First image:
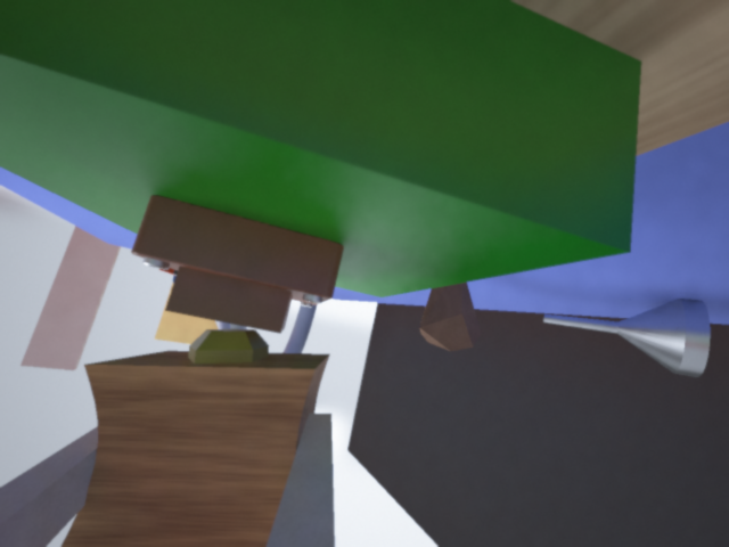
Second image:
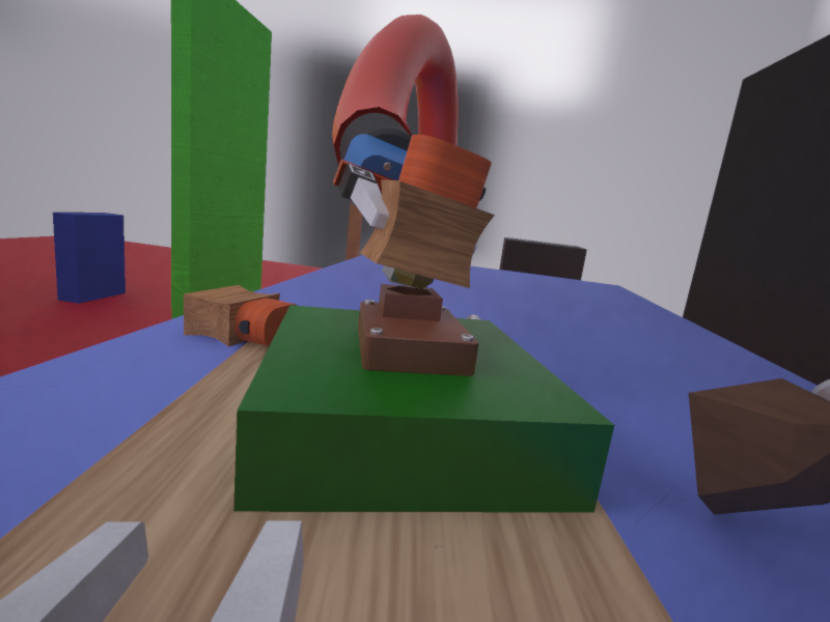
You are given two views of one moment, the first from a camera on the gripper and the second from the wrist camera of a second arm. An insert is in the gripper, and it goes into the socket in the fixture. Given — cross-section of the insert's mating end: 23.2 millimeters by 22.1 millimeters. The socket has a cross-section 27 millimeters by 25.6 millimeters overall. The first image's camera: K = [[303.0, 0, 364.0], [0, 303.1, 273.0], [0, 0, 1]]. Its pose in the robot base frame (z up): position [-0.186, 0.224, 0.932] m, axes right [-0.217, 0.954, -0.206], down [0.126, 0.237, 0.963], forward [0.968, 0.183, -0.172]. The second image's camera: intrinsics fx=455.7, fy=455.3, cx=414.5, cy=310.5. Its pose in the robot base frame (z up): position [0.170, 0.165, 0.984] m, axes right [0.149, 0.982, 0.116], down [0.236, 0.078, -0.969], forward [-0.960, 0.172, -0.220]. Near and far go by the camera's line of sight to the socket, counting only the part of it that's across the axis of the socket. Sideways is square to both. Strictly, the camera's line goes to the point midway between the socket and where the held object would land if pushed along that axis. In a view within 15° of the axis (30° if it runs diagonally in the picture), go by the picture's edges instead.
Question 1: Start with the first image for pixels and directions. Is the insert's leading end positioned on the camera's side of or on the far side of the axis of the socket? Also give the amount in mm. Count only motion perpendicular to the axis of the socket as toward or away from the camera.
Unclear from this view: probably between 18.0 mm to the camera's side and 4.0 mm to the camera's side. A closer look or another angle would help.
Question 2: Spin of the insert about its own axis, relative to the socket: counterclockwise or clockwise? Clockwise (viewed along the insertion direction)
Counterclockwise
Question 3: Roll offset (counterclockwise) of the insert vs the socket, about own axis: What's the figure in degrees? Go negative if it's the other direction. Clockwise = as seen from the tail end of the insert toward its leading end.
13
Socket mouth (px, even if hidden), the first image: x=235, y=321
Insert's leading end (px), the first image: x=230, y=329
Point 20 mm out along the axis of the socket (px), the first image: x=217, y=383
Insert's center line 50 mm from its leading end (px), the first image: x=215, y=509
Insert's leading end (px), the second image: x=410, y=284
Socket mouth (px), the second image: x=410, y=290
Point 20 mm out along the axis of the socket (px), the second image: x=414, y=255
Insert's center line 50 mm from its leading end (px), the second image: x=436, y=199
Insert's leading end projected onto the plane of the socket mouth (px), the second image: x=409, y=288
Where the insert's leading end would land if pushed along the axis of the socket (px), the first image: x=232, y=322
